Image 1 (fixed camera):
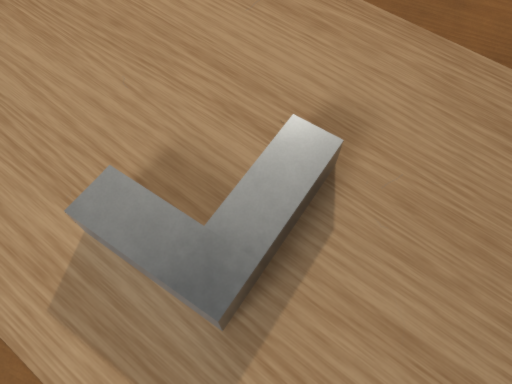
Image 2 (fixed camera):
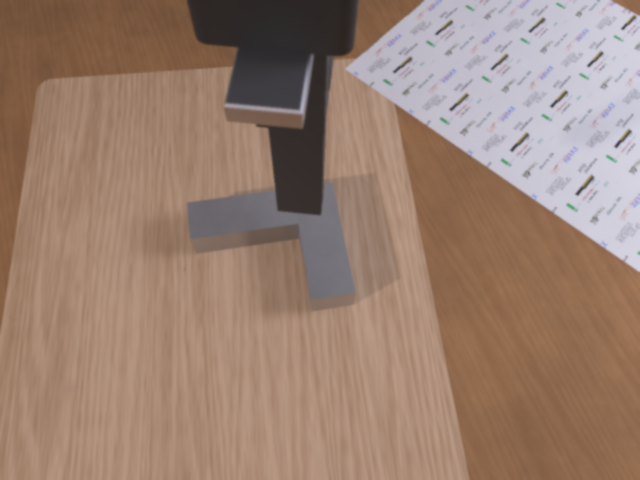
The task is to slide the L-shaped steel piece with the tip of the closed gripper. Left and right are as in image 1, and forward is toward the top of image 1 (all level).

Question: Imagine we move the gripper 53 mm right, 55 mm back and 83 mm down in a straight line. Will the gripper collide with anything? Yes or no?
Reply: No
